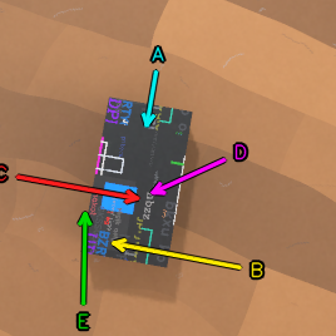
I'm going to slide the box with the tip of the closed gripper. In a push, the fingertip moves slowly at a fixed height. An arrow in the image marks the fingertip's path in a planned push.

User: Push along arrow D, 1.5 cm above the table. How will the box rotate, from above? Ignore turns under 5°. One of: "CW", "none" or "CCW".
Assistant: CW
